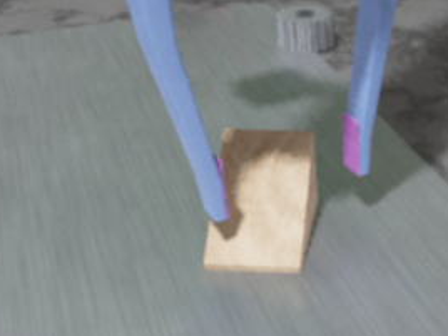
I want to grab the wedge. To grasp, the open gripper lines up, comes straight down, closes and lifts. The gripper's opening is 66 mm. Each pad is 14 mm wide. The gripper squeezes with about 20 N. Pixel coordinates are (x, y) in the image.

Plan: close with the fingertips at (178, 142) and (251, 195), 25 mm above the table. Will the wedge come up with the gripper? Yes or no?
No
